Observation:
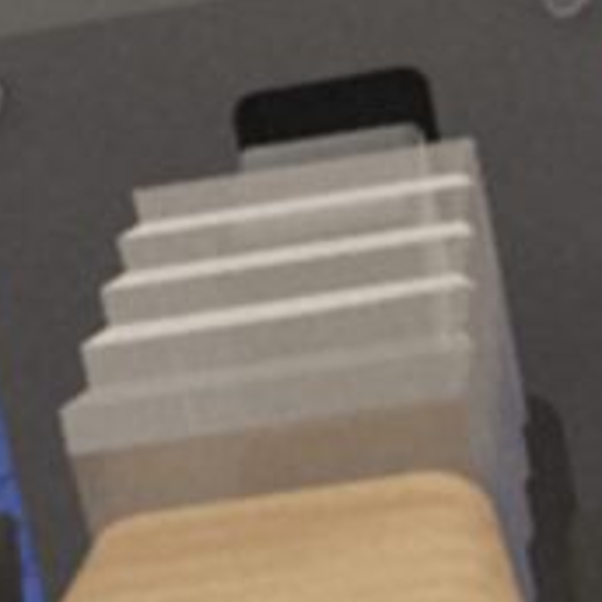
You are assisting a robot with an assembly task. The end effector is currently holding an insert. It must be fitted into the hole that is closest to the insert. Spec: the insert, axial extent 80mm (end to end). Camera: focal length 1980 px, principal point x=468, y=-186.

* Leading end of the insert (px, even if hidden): x=345, y=215
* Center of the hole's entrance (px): x=345, y=173
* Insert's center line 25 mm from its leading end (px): x=327, y=362
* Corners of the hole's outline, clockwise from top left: x=227, y=96, x=425, y=61, x=460, y=249, x=266, y=283
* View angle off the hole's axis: 20°
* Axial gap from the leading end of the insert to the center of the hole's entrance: 11.8 mm
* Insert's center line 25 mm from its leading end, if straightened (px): x=332, y=326
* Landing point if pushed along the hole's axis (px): x=350, y=172

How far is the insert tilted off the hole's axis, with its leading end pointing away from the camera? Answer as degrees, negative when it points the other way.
-8

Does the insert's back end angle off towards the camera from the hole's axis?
No

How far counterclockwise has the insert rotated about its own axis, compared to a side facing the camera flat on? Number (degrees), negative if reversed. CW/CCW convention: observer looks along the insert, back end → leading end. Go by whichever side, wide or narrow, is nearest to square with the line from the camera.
17

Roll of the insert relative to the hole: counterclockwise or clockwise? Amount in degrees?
0°
